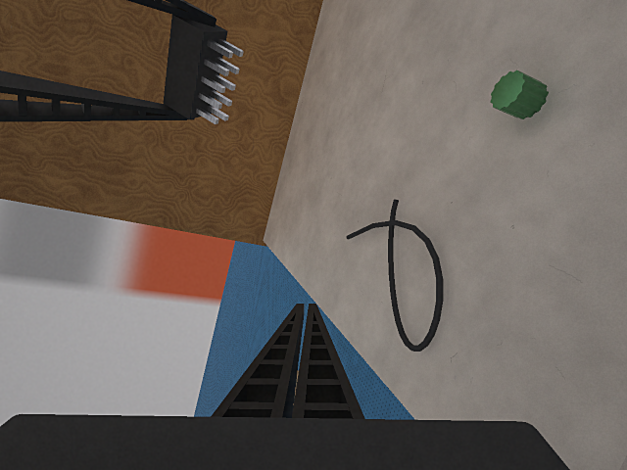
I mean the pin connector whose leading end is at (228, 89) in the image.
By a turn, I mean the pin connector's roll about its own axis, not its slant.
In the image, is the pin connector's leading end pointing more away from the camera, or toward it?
toward
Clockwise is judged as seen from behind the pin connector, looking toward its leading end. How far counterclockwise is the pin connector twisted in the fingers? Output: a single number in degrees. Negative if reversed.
-4.8
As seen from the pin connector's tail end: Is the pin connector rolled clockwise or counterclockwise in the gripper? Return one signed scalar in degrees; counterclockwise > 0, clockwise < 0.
-4.8
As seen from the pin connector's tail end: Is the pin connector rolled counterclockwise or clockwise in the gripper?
clockwise
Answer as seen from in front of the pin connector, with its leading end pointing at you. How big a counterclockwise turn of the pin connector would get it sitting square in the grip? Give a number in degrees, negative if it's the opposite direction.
-4.8
